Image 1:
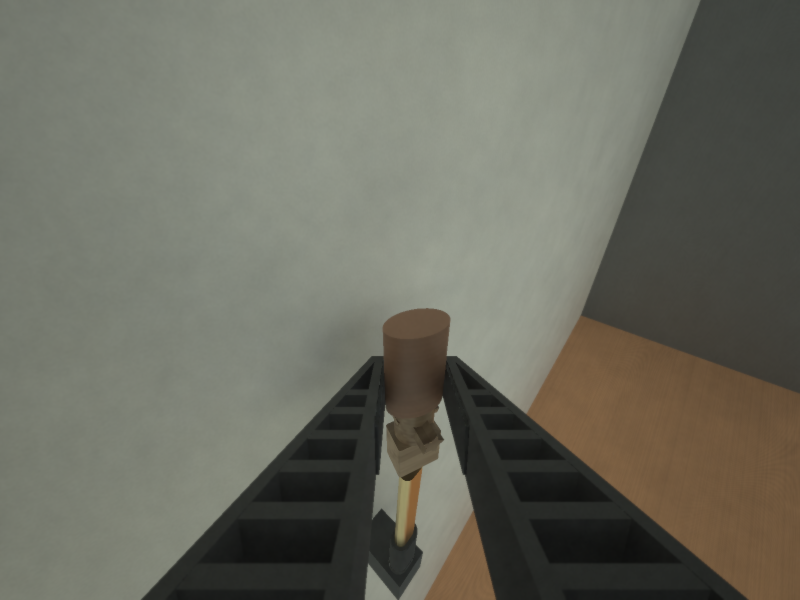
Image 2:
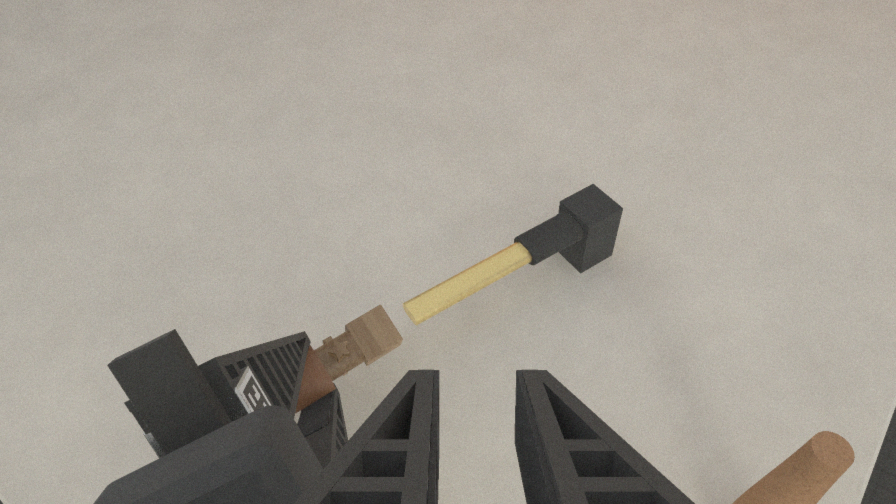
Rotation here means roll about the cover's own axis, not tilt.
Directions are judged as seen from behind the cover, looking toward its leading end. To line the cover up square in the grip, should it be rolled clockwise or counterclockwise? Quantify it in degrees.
clockwise, 26°

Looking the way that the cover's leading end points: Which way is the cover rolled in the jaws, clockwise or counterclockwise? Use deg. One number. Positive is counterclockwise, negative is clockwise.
26

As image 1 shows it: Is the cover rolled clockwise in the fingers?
no

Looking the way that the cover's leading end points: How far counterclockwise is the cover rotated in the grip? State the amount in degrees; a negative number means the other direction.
26
